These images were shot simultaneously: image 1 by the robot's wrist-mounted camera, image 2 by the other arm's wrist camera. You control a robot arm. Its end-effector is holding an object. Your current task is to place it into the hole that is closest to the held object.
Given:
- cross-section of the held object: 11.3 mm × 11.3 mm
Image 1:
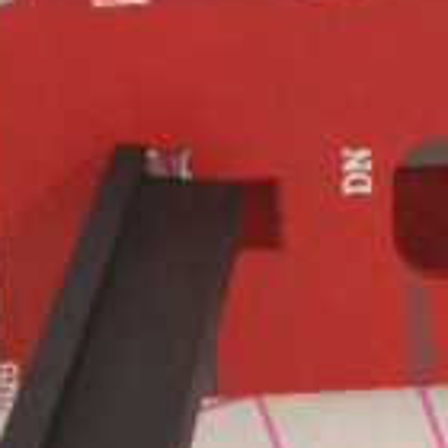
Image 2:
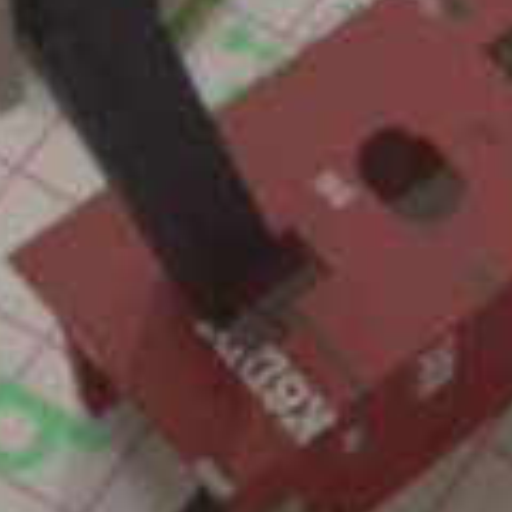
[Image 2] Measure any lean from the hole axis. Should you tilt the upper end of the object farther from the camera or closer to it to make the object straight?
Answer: farther
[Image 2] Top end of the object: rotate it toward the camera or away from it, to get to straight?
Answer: Away
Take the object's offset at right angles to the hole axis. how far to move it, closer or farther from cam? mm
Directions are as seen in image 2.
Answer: closer, 1 mm
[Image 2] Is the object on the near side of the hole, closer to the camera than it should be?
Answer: No
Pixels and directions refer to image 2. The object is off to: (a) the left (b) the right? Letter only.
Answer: a
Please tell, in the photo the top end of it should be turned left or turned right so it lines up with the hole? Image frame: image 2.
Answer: right
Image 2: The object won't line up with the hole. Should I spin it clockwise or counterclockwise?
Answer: Spin it 3° counterclockwise.
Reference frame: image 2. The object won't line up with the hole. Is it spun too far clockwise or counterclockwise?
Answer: It's spun 3° too far clockwise.
